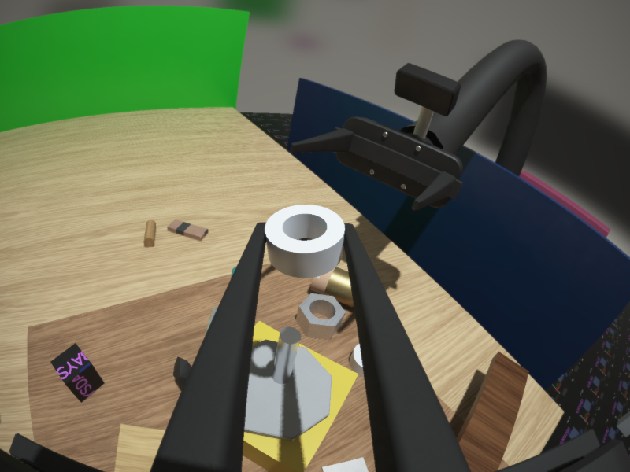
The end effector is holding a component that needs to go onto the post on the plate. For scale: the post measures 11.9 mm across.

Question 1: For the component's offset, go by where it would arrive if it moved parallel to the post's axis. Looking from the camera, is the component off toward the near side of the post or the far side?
Near side

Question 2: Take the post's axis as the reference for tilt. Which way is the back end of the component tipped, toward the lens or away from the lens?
Toward the lens

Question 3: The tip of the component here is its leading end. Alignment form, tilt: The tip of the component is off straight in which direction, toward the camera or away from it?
The tip is off straight by 6° away from the camera.

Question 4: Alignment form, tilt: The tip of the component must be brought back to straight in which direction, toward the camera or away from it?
The tip must be brought back 6° toward the camera.

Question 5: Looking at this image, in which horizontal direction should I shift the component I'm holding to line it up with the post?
To the right.

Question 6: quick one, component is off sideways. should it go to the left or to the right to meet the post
to the right

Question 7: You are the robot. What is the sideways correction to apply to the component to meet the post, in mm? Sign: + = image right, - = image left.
+1.5 mm

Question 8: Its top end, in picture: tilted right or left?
left

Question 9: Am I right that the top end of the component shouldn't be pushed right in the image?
No
